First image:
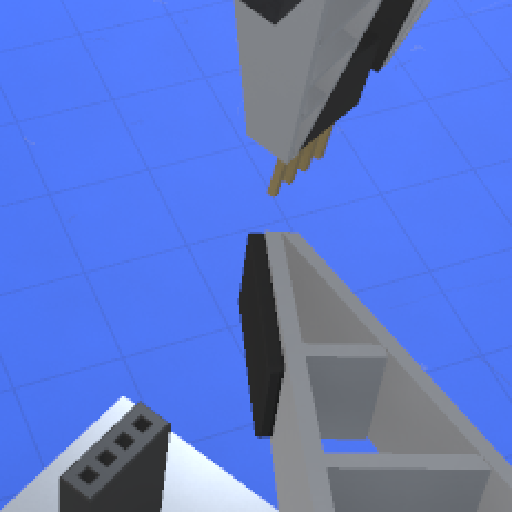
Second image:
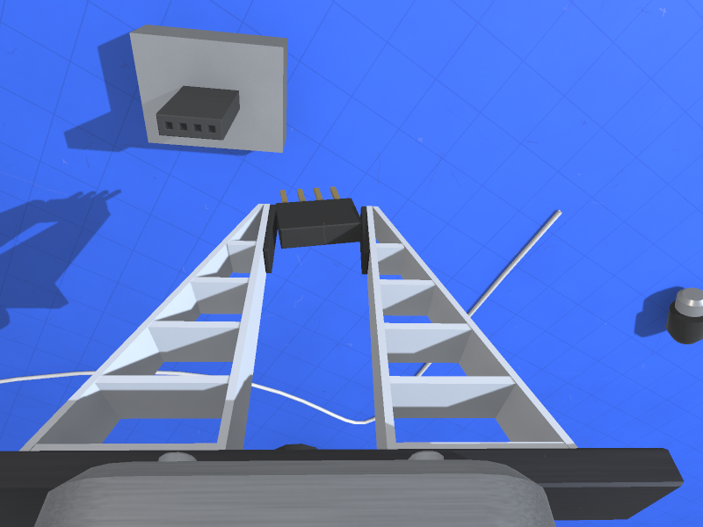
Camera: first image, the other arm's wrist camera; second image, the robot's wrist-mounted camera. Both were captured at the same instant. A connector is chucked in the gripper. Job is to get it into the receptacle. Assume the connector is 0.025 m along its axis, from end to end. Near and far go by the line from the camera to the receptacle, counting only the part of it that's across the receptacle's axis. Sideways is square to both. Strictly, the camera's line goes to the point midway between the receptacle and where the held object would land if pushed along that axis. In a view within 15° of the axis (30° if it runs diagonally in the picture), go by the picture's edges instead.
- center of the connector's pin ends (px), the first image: [295, 174]
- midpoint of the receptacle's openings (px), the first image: [115, 449]
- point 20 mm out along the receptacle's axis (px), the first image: [119, 388]
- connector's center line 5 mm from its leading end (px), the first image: [302, 151]
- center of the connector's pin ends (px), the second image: [308, 190]
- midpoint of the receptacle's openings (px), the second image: [189, 127]
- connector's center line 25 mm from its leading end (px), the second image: [321, 235]
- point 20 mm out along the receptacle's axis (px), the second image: [174, 148]
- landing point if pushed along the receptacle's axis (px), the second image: [313, 141]
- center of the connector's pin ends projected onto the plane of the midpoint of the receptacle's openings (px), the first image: [267, 313]
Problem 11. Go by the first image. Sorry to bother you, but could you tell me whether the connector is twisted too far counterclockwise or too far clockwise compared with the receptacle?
Counterclockwise
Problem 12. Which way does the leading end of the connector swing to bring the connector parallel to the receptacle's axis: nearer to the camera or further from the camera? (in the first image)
further
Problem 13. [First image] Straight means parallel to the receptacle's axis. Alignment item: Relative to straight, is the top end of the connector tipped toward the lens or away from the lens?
The top end is tipped 9° away from the lens.
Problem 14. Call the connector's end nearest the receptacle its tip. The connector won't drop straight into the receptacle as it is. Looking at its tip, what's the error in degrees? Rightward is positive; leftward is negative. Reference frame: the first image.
-6°
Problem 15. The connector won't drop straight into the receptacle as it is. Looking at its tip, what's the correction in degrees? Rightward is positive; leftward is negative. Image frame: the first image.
+6°
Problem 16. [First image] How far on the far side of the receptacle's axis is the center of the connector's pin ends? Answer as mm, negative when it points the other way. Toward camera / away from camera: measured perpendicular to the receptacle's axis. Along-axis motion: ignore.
36.7
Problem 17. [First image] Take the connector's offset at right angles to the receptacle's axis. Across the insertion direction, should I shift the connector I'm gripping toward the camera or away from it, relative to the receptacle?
I should shift it toward the camera.
